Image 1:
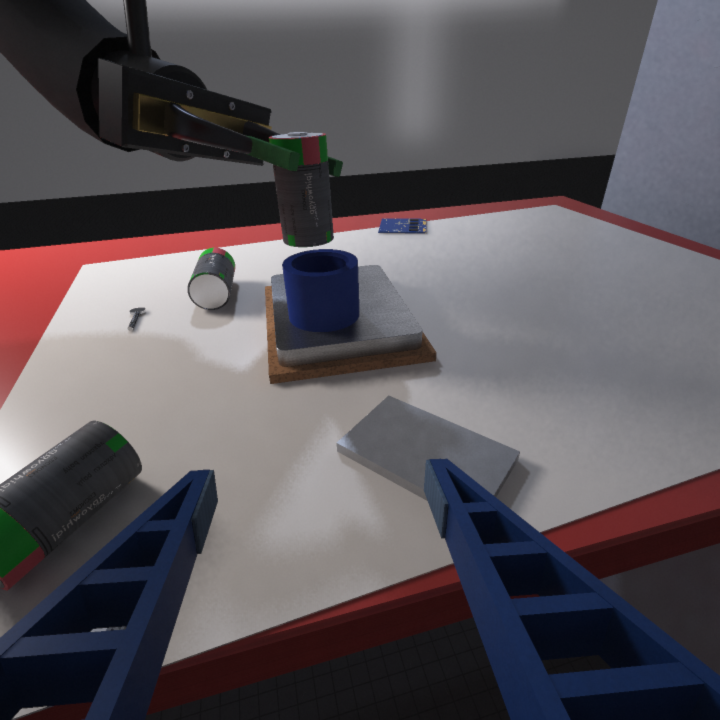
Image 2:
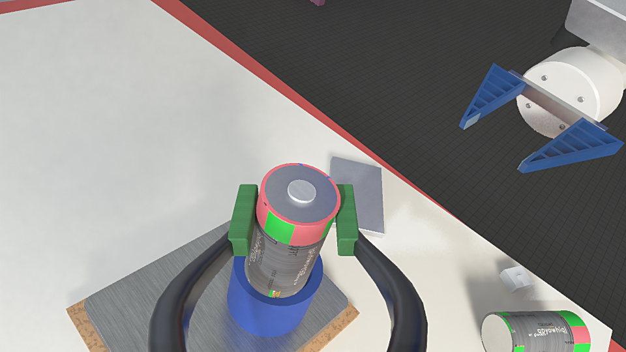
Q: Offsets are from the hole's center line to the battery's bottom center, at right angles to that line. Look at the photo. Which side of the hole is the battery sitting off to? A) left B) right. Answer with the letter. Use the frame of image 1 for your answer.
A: A
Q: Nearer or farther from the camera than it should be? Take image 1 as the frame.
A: farther
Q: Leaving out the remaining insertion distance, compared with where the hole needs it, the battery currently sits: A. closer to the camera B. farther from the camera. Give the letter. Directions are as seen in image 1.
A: B
